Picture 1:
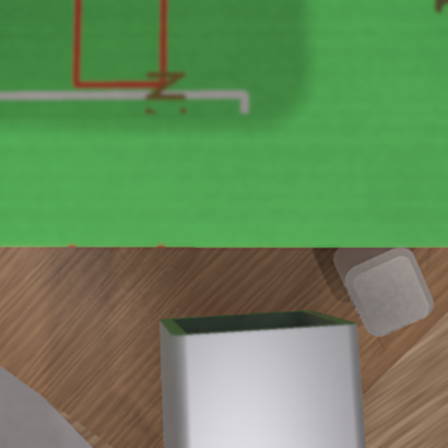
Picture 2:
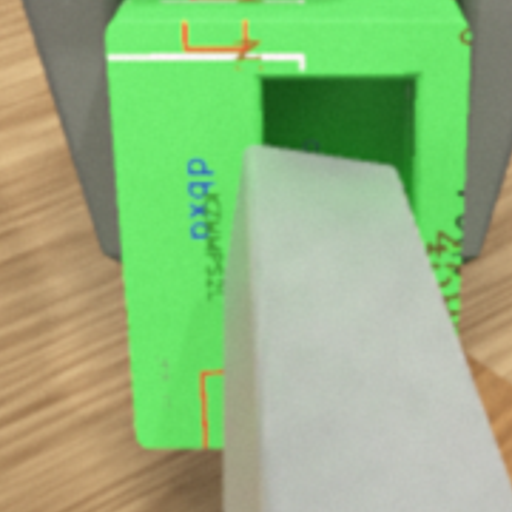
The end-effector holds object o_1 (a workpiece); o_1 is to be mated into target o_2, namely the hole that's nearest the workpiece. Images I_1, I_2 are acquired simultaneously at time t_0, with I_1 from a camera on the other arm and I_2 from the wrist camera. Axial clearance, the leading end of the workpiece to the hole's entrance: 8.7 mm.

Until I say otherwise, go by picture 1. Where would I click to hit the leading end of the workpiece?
(250, 321)
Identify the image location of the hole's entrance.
(287, 246)
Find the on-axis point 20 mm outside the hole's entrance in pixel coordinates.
(289, 438)
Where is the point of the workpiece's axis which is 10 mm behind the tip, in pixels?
(254, 410)
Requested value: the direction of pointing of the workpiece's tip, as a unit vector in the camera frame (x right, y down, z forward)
[-0.05, -0.99, 0.13]
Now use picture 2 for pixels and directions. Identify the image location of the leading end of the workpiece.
(309, 229)
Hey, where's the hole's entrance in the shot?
(338, 156)
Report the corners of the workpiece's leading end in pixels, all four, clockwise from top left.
(244, 143), (399, 167), (370, 310), (221, 290)
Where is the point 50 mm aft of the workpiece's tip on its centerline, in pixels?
(337, 402)
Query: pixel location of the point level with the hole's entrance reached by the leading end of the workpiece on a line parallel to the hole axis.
(308, 208)
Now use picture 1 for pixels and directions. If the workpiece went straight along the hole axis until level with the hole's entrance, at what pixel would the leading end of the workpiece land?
(249, 246)
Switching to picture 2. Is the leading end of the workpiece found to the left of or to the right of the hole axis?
Left
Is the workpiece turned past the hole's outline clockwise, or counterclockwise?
clockwise
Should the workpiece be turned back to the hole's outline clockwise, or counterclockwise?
counterclockwise
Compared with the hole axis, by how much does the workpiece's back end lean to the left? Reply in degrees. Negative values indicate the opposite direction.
-3
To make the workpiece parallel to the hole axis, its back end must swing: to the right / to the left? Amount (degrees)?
Left, 3°
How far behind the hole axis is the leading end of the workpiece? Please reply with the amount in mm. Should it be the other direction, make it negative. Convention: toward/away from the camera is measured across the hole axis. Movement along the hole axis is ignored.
+7
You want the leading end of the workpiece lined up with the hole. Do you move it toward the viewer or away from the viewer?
Toward
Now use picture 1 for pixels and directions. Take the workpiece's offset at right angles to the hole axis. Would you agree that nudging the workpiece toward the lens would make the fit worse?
No
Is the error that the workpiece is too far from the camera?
Yes
